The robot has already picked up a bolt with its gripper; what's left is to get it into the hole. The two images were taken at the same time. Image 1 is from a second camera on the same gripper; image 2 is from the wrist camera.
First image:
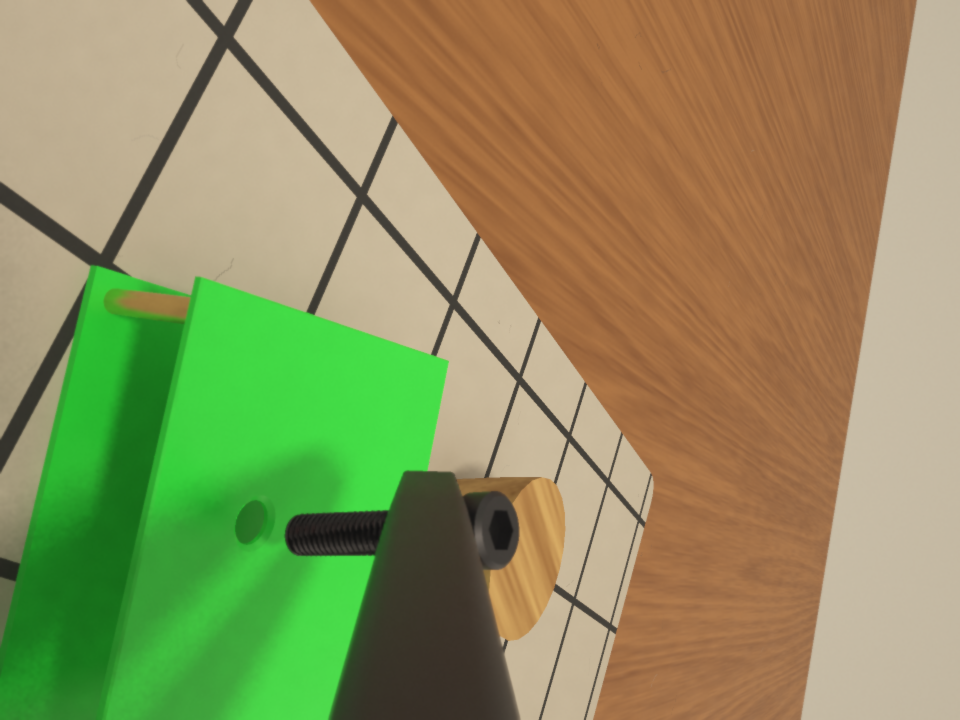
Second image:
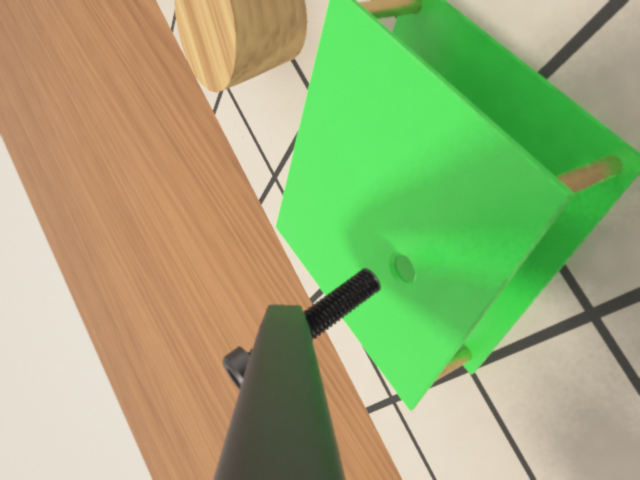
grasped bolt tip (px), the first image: [299, 534]
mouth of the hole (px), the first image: [255, 523]
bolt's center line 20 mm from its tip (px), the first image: [379, 532]
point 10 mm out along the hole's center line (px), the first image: [294, 534]
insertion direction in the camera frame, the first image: [-0.86, -0.12, 0.50]
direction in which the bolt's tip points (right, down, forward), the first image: [-0.82, 0.13, 0.56]
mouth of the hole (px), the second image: [401, 269]
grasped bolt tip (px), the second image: [371, 279]
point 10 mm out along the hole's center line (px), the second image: [374, 281]
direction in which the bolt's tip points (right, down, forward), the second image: [0.77, -0.51, 0.38]
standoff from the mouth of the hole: 10.2 mm
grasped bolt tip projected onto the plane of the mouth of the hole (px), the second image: [399, 267]
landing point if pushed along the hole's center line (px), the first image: [259, 523]

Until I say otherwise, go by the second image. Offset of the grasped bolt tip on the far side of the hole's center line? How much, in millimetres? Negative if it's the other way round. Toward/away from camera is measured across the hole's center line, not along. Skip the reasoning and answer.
+0.5

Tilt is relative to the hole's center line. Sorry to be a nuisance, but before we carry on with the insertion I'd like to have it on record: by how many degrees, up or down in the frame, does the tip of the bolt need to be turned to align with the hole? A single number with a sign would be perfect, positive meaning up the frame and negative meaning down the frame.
-12°

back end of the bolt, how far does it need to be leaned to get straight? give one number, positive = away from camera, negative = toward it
-9°

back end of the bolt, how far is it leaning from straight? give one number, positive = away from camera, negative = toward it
+9°

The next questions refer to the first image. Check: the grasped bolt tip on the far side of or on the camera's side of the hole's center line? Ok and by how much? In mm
1.0 mm to the far side

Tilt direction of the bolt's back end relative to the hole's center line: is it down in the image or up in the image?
up

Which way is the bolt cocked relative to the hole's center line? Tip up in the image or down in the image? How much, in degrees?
12° down
